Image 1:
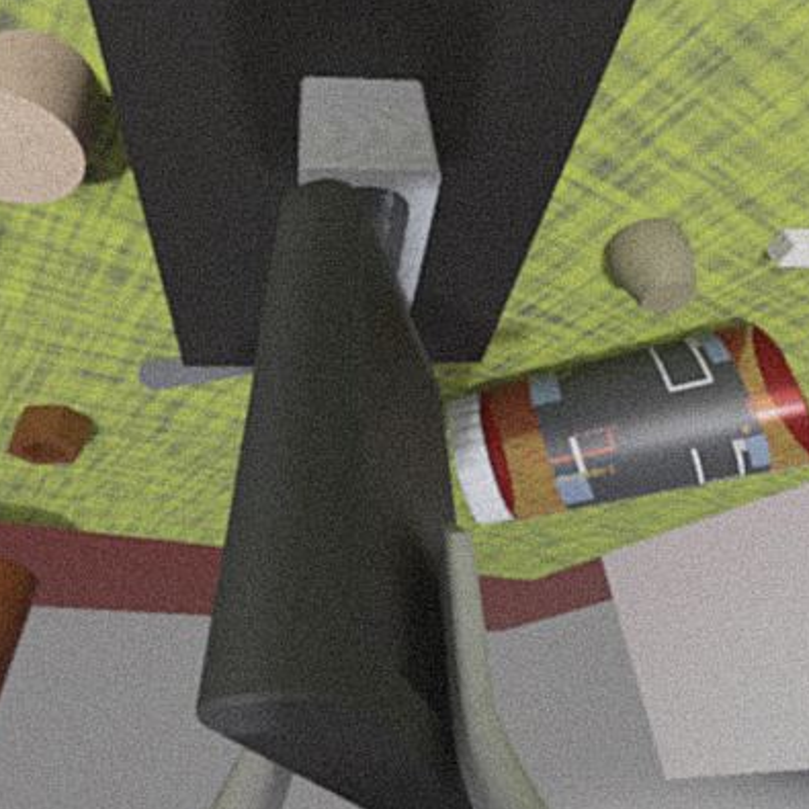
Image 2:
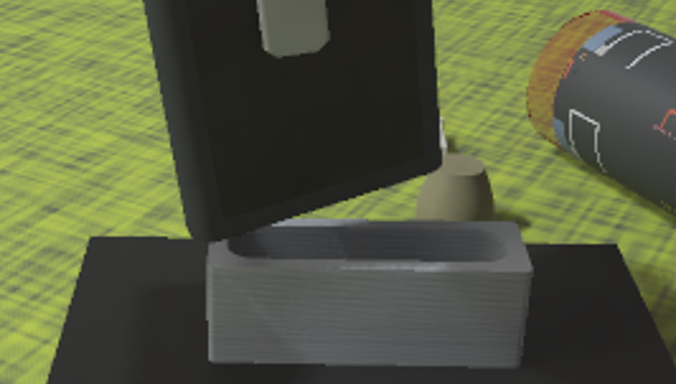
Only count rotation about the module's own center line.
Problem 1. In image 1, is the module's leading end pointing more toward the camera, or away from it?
away
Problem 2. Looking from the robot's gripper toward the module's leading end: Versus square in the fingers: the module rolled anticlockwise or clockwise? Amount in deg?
anticlockwise, 17 degrees
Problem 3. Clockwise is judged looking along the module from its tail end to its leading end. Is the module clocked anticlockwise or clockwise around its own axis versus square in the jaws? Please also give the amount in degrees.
anticlockwise, 17 degrees
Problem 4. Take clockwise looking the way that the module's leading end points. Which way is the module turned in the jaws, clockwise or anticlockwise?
anticlockwise
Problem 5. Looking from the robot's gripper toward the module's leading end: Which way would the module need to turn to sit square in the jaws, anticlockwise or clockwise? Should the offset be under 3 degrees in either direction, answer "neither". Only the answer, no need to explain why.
clockwise
